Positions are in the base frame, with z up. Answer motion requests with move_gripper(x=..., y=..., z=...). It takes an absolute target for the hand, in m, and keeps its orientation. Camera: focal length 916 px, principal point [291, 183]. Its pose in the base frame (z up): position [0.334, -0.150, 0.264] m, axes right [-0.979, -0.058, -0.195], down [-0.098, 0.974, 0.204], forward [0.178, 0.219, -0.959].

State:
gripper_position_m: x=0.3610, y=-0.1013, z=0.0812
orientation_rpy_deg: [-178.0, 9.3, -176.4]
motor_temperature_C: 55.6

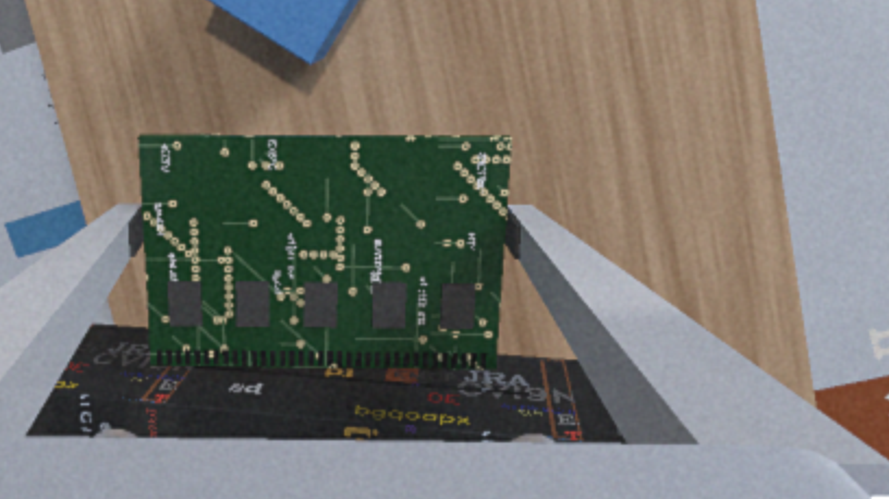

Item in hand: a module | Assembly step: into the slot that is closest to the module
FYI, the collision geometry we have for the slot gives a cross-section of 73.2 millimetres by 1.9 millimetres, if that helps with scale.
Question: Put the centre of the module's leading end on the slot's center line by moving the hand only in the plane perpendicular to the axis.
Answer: move_gripper(x=0.3544, y=-0.1017, z=0.0756)

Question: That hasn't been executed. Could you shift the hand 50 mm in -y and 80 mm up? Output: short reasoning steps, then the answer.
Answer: Now at x=0.3610, y=-0.1013, z=0.0812
Move by x=0.0000, y=-0.0500, z=0.0800
x: 0.3610 + 0.0000 = 0.3610
y: -0.1013 - 0.0500 = -0.1513
z: 0.0812 + 0.0800 = 0.1612
Final answer: move_gripper(x=0.3610, y=-0.1513, z=0.1612)
